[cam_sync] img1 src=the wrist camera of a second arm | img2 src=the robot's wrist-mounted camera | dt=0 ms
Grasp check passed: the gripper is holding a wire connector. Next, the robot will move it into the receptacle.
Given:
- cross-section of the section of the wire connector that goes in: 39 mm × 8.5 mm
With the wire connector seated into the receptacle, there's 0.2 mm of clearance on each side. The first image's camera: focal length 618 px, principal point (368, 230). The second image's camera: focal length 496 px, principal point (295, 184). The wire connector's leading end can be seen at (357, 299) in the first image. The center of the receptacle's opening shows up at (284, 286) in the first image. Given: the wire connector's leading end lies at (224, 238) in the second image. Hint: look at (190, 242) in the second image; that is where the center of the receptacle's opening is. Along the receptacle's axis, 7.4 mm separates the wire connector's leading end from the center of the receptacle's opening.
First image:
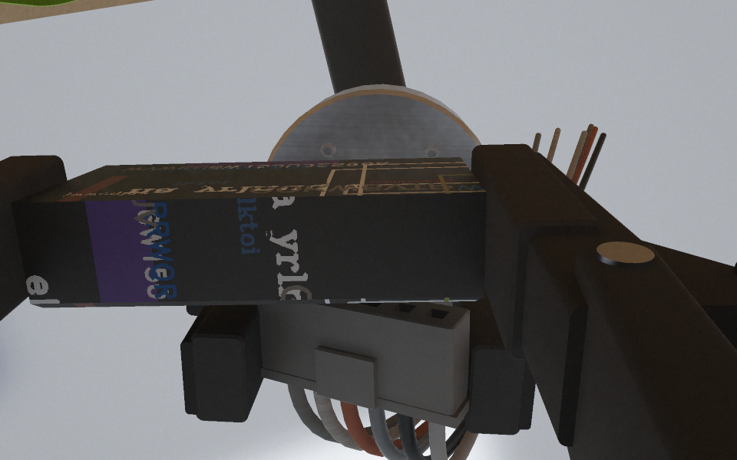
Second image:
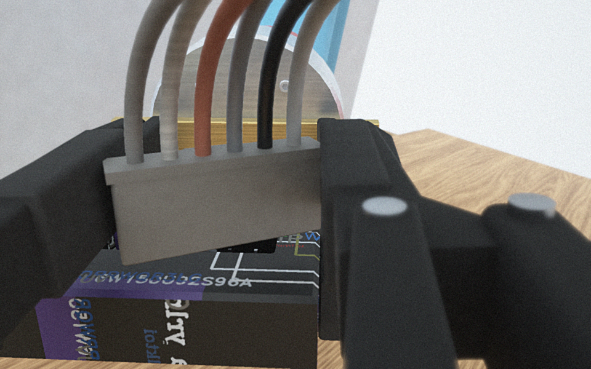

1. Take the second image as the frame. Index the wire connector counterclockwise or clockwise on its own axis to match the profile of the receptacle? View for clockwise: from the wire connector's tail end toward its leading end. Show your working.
Across its leading end, its midline runs from (120, 256) to (313, 221)
Matched to the receptacle, that would run from (127, 235) to (322, 240)
So it's rolled about 27° counterclockwise
Answer: clockwise

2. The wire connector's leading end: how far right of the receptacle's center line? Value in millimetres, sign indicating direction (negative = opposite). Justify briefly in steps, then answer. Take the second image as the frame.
Leading end at (224, 238), receptacle at (190, 242)
Gap along the axis ≈ 7.4 mm
Pushed straight in, it lands at (225, 271)
Its miss has a component of 33.5 px right
Scale that way ≈ 4.72 px/mm
Offset = 33.5 / 4.72 = 7.1 mm
Answer: 7.1

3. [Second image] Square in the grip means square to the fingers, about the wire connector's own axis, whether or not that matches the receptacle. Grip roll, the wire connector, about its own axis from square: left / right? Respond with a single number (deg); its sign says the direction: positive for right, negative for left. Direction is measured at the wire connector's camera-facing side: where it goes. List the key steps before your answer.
Across its leading end, its midline runs from (120, 256) to (313, 221)
Square in the fingers, that would run from (126, 236) to (322, 239)
So it's rolled about 25° right
Answer: 25

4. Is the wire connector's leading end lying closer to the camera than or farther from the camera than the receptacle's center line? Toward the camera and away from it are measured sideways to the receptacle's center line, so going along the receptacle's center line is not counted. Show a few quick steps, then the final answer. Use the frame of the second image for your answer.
The second image: leading end at (224, 238), receptacle at (190, 242)
The first image: leading end at (357, 299), receptacle at (284, 286)
Let g be the gap along the axis, d the offset away from the second image's camera, and s the offset to the right in the second image
s ≈ 7.1 mm
In the second image it looks 0.1 mm out along the axis: 0.9 g + 0.44 d - 0.01 s = 0.1
In the first image it looks 12.7 mm across the axis (right is positive): -0.43 d + 0.9 s = 12.7
Solving: g = 7.4 mm, d = -14.7 mm
Answer: closer
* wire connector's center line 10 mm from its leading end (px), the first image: (359, 350)
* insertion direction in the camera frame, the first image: [-0.03, -0.96, -0.27]
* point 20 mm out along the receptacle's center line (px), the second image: (183, 158)
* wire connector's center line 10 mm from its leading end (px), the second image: (221, 190)
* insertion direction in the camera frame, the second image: [0.00, 0.94, 0.34]
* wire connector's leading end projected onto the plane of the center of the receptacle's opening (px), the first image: (356, 259)

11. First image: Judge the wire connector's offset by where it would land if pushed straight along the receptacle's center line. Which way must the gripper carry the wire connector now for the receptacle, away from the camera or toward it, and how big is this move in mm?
Toward the camera, 11.1 mm.
